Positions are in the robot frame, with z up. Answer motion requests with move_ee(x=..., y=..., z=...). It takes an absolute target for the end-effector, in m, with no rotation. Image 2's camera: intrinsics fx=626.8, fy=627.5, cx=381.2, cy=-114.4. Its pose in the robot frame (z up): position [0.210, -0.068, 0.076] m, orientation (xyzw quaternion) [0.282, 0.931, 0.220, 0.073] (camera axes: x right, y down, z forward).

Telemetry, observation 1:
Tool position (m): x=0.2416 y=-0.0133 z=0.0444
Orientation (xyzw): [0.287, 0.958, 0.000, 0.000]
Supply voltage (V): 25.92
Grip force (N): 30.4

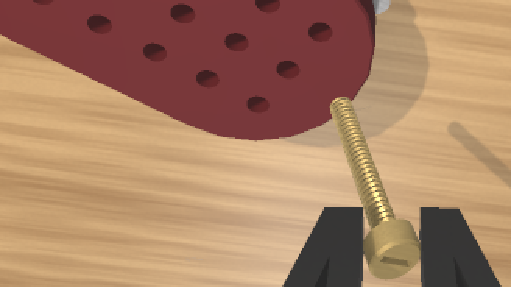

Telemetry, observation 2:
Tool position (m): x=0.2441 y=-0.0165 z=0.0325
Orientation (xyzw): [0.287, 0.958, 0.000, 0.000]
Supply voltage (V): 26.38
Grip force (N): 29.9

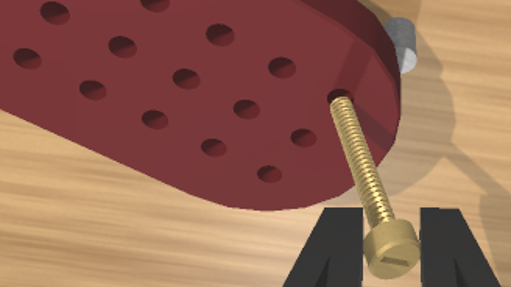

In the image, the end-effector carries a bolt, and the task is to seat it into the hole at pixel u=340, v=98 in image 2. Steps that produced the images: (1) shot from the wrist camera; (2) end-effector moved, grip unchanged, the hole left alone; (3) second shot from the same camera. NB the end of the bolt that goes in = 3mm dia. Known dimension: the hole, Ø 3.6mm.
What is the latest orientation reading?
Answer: [0.287, 0.958, 0.000, 0.000]

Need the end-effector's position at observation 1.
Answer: x=0.2416 y=-0.0133 z=0.0444

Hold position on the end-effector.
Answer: move_ee(x=0.2441, y=-0.0165, z=0.0325)

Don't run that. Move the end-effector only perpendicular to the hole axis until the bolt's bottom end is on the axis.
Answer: move_ee(x=0.2438, y=-0.0169, z=0.0325)
